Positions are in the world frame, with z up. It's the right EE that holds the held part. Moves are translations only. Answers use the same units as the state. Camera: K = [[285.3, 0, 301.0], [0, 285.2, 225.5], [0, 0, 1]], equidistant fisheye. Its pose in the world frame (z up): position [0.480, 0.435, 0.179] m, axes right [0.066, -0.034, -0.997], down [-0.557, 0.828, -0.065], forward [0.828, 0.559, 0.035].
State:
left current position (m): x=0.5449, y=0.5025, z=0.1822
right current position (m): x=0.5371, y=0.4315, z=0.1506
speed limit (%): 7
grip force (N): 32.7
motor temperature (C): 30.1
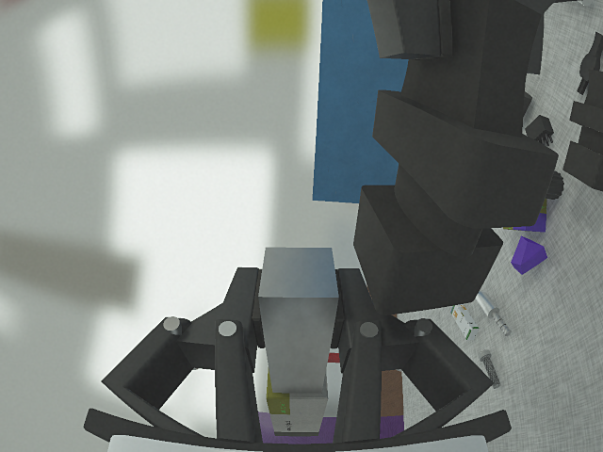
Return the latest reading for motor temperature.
30.1 C
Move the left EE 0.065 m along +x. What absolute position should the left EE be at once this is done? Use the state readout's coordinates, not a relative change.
x=0.6099, y=0.5025, z=0.1822
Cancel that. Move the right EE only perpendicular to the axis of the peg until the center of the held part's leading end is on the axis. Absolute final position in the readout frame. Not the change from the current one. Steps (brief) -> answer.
Now at x=0.5371, y=0.4315, z=0.1506
Move by x=-0.0009, y=0.0005, z=0.0315
x: 0.5371 - 0.0009 = 0.5362
y: 0.4315 + 0.0005 = 0.4320
z: 0.1506 + 0.0315 = 0.1821
=> x=0.5362, y=0.4320, z=0.1821
